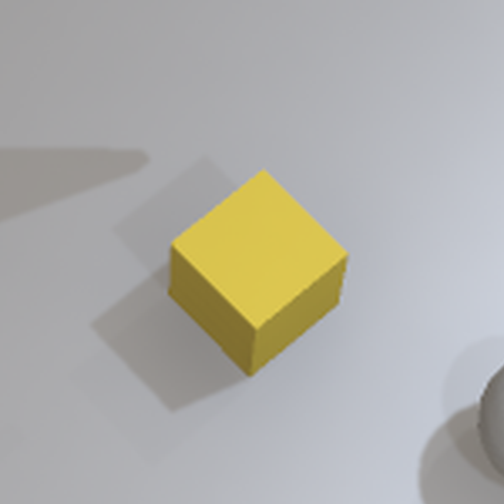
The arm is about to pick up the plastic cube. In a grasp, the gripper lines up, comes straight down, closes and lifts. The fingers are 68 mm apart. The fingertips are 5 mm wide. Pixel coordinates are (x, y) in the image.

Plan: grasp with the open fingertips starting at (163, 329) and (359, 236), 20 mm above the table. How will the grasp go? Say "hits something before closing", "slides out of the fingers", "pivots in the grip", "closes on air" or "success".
success
